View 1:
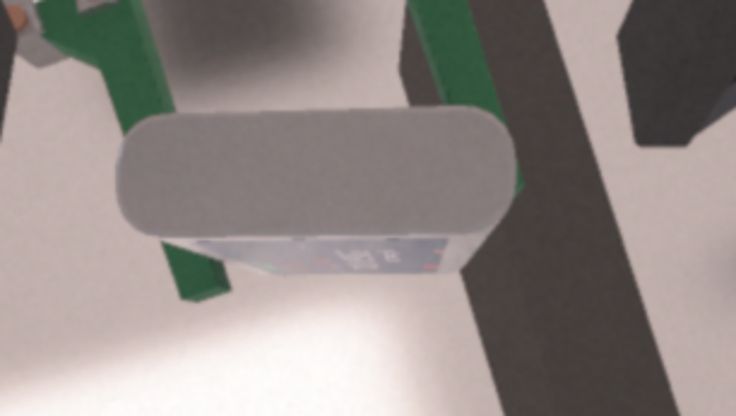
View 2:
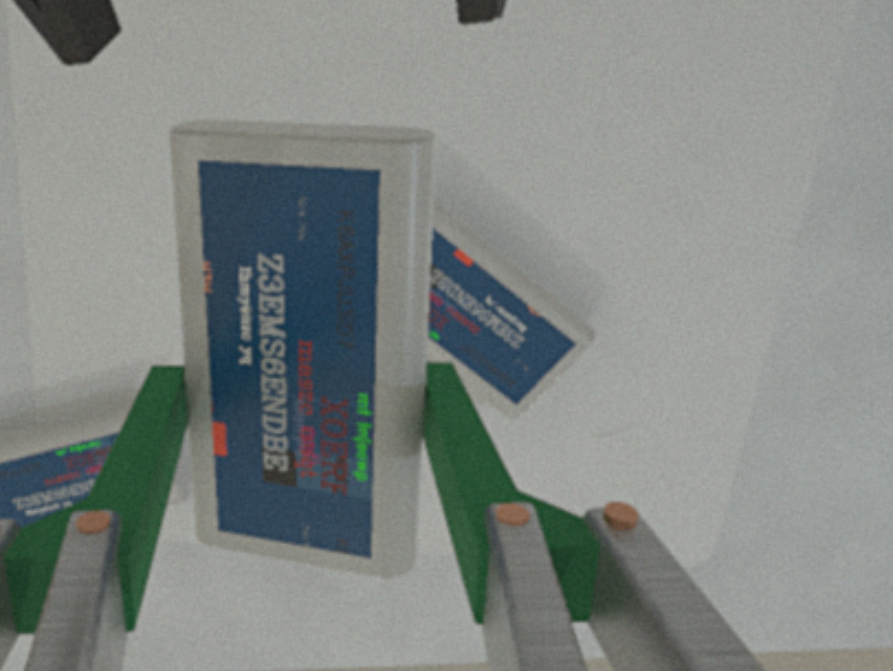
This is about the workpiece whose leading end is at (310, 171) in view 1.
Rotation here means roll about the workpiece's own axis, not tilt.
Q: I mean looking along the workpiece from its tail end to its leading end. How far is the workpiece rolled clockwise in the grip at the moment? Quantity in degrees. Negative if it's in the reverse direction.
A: -17.9
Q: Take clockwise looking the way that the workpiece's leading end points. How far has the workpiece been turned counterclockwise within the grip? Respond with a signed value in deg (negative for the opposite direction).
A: 17.9
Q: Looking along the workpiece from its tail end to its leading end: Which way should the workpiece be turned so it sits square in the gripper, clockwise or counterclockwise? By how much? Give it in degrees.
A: 17.9 deg clockwise
